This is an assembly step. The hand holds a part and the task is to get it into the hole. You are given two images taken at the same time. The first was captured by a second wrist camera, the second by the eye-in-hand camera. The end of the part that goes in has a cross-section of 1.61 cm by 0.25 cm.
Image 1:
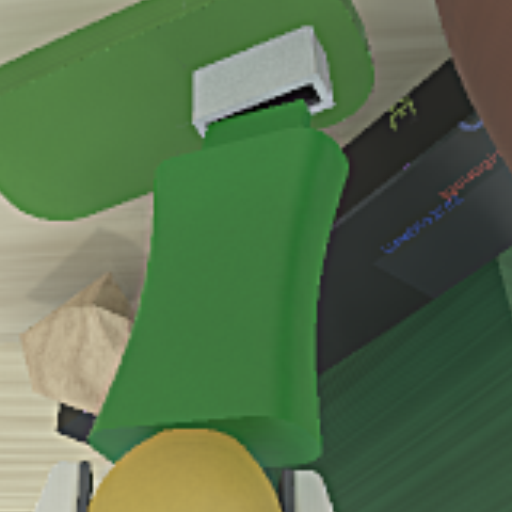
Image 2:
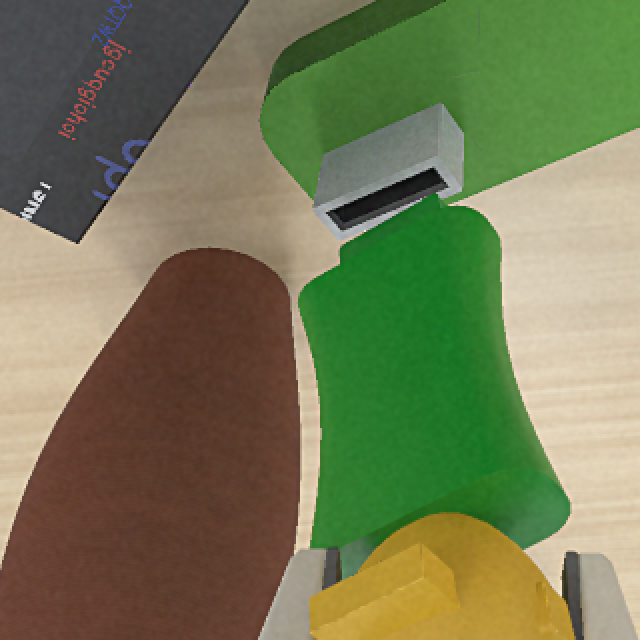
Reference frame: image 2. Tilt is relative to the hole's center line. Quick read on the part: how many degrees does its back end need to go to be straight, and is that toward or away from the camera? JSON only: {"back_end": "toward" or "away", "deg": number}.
{"back_end": "away", "deg": 6}

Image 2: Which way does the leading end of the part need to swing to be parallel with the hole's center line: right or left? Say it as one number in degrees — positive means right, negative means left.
9

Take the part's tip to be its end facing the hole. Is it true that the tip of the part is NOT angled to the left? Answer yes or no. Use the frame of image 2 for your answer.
no

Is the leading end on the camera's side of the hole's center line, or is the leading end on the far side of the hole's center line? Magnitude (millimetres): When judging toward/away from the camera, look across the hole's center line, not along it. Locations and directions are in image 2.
far side, 1.7 mm

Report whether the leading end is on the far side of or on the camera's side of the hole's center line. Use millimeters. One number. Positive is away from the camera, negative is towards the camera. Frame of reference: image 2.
1.7

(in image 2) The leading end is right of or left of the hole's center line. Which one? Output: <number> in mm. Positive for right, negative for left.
1.2

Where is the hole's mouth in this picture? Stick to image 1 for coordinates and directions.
(263, 113)

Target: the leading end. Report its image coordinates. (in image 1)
(258, 117)

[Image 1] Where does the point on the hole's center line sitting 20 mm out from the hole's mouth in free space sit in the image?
(270, 209)

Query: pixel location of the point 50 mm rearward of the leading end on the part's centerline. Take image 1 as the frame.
(204, 425)

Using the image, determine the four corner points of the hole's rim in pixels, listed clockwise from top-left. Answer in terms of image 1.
(210, 125), (309, 87), (316, 100), (218, 137)

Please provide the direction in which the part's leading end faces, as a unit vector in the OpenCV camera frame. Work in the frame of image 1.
[0.16, -0.74, 0.65]

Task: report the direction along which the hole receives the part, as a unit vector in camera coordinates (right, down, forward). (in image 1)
[-0.01, -0.70, 0.72]

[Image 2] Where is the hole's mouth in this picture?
(386, 200)

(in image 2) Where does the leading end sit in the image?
(392, 224)

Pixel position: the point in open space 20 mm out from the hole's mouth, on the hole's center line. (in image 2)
(374, 305)

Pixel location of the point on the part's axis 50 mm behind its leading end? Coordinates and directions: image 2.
(433, 523)

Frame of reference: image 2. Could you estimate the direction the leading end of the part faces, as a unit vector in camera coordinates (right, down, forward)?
[-0.15, -0.59, 0.80]

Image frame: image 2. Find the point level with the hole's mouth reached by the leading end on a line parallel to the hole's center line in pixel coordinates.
(393, 209)

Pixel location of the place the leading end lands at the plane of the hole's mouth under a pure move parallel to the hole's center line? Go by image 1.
(257, 103)

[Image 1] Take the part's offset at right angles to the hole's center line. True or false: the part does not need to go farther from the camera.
False

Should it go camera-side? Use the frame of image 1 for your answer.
No.
